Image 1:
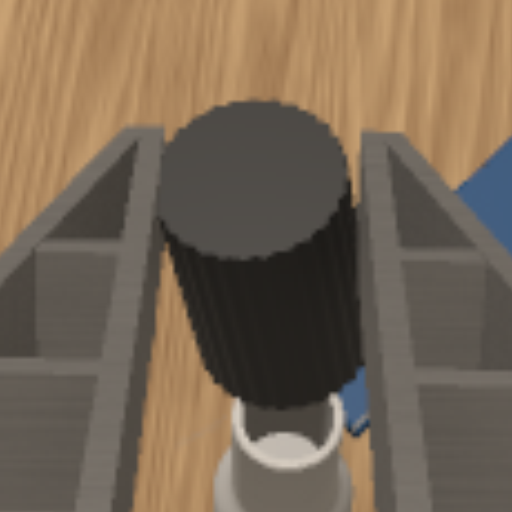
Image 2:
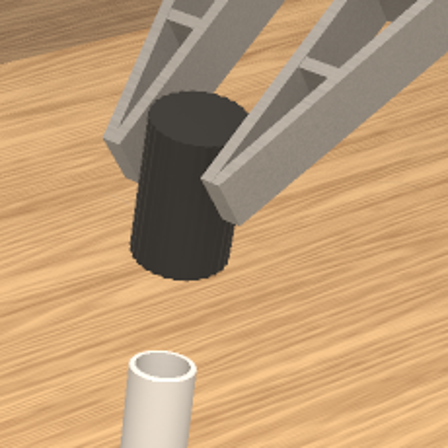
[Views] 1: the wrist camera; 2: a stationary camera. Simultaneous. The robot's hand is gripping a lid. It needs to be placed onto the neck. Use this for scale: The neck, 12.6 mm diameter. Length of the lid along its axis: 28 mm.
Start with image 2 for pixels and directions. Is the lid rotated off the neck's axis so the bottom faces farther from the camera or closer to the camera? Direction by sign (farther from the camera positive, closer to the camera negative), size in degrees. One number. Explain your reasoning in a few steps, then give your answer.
If it were straight, the lid would be seen about 66° from end-on
It's seen about 55° from end-on
Its rear end leans 66 - 55 = 11° closer to the camera, so its bottom points farther from the camera
Final answer: +11

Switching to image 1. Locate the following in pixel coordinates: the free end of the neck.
(288,416)

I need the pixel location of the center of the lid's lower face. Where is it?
(285,333)

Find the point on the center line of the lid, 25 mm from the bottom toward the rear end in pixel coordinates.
(253,194)

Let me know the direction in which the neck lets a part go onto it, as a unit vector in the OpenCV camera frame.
[0.02, 0.49, 0.87]

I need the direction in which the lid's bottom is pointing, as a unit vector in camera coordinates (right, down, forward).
[0.16, 0.59, 0.79]

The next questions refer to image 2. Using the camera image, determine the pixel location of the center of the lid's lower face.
(179,251)

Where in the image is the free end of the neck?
(162,365)

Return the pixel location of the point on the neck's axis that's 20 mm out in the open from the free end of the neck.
(173,266)

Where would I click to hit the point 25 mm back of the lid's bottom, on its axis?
(198,132)

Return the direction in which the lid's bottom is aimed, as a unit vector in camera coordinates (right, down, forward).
[-0.07, 0.74, 0.66]

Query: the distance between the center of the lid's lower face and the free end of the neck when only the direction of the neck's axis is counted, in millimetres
23.2 mm

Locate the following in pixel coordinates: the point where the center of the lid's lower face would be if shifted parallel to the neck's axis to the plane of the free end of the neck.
(166,366)

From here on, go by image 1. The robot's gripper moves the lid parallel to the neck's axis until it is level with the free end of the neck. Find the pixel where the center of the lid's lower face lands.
(280,416)

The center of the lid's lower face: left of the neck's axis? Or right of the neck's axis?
left

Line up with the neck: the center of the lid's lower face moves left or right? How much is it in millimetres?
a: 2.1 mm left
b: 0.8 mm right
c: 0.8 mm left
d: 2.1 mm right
b
